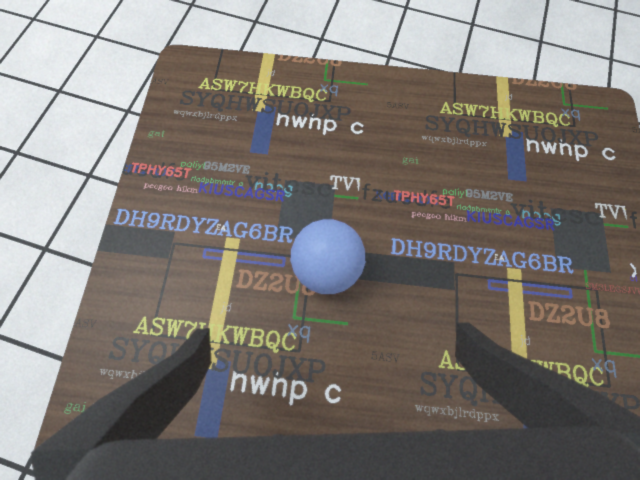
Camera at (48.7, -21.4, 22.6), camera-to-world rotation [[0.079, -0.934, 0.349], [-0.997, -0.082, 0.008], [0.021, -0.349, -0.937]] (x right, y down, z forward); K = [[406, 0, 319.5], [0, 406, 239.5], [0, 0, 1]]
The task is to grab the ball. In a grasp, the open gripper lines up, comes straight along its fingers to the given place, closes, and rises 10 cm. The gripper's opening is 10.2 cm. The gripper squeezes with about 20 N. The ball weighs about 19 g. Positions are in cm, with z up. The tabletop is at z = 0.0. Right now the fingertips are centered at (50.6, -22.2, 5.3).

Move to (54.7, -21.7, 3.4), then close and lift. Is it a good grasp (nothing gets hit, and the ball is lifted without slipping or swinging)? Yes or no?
No

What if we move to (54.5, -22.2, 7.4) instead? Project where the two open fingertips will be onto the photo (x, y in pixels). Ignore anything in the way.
(215, 239) and (469, 235)

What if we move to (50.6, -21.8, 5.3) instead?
(201, 344) and (446, 339)

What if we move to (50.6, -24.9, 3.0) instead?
(279, 355) and (496, 350)
